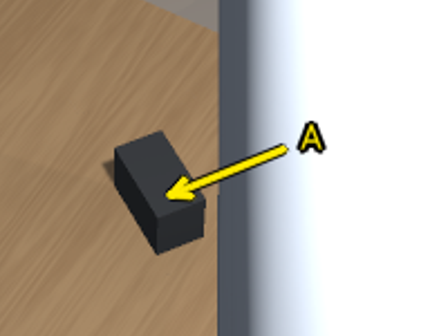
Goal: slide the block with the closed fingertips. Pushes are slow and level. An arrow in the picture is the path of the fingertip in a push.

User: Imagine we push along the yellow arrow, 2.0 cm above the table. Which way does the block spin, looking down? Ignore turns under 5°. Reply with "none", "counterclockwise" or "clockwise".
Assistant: clockwise
